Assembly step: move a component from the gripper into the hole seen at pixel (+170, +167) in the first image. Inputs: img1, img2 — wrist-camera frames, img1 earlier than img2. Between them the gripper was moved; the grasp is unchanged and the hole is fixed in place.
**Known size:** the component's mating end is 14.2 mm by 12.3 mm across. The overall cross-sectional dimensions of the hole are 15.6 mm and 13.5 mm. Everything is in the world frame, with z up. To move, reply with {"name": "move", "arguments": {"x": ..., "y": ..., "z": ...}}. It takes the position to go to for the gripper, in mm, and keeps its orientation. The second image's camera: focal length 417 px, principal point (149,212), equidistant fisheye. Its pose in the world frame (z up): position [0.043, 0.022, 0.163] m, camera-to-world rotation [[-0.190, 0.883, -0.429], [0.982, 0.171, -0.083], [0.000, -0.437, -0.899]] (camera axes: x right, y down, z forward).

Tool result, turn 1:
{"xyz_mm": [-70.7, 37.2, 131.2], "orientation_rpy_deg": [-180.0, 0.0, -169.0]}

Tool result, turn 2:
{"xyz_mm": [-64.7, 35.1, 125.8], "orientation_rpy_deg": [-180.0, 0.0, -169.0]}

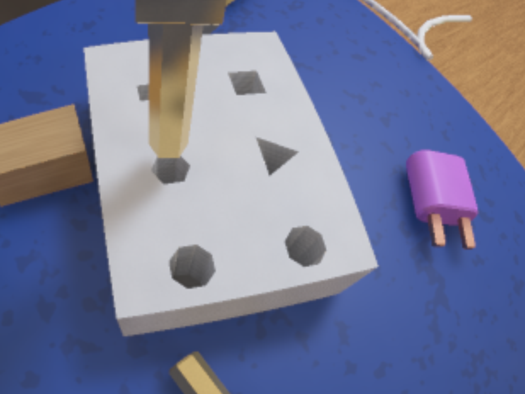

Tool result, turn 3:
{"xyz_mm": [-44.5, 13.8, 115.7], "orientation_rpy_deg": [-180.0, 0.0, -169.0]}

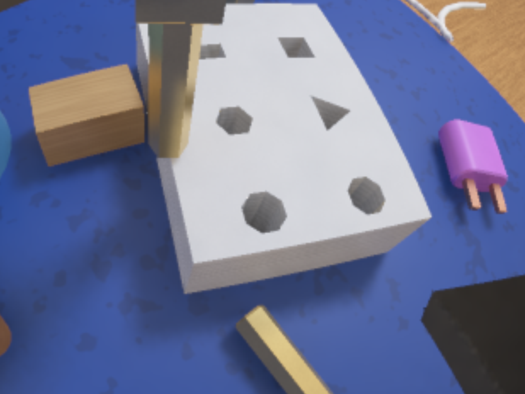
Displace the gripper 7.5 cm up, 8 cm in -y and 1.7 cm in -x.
{"name": "move", "arguments": {"x": -61.5, "y": -66.2, "z": 190.7}}
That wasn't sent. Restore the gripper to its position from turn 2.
{"name": "move", "arguments": {"x": -64.7, "y": 35.1, "z": 125.8}}
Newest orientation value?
[-180.0, 0.0, -169.0]
